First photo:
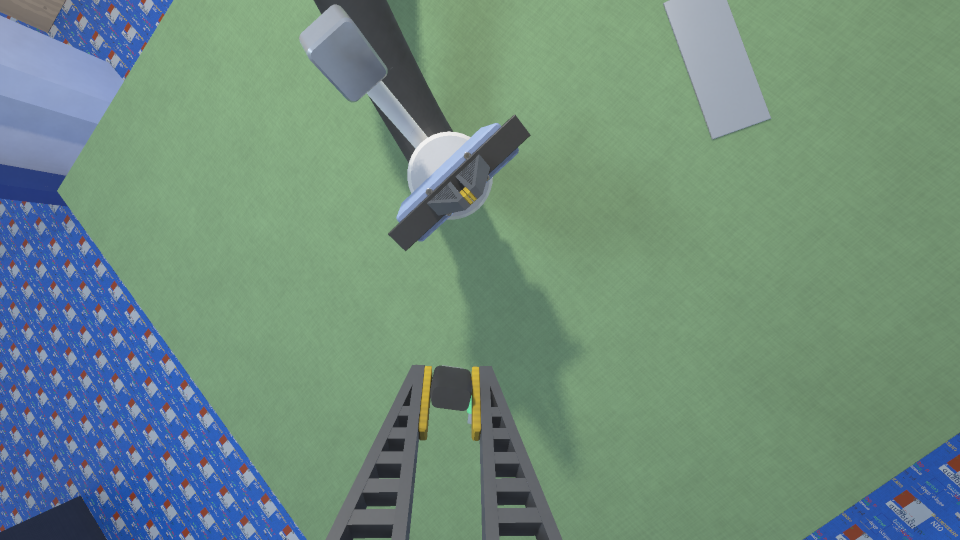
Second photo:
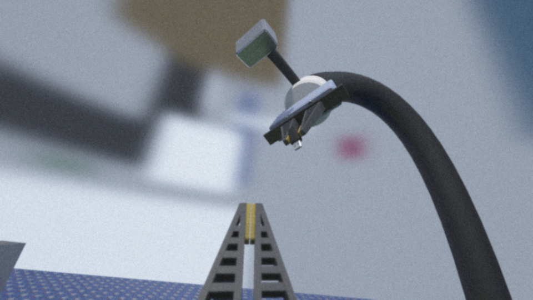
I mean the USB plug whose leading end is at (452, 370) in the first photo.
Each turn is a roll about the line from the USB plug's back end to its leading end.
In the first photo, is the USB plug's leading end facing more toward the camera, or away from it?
away
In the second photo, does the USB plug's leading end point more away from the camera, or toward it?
toward
